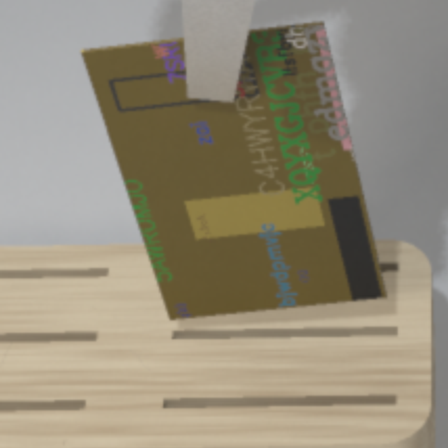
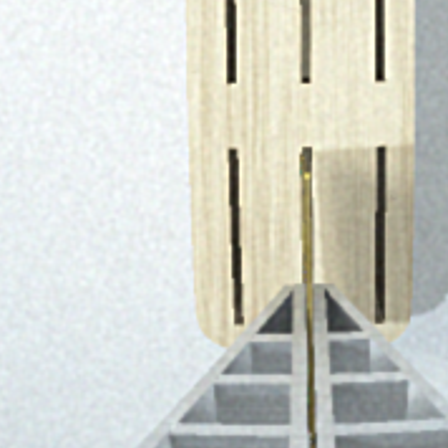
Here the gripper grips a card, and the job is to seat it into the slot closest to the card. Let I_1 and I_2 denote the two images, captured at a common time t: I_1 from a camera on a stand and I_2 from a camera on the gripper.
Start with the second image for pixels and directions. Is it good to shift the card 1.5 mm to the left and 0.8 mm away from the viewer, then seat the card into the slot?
Not yet. That move goes the wrong way. Tilt the card's rear end 7° away from the viewer, pivoting on its tip. Move the card 1.5 mm to the right and 0.8 mm away from the viewer. Then guide it straight in.
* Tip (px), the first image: (278, 308)
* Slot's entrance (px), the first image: (285, 333)
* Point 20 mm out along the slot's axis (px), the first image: (278, 277)
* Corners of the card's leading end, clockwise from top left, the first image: (175, 317), (381, 296), (381, 298), (175, 320)
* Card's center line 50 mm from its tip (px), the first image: (235, 157)
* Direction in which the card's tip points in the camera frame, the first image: [0.15, 0.77, 0.62]
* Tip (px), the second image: (303, 247)
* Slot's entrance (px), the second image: (308, 239)
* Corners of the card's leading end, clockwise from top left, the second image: (299, 157), (302, 157), (306, 332), (303, 332)
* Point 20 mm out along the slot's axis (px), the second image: (308, 259)
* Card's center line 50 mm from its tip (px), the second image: (306, 286)
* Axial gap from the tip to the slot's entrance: 10.6 mm
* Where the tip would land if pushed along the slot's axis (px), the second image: (303, 237)
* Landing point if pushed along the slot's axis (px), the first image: (281, 337)
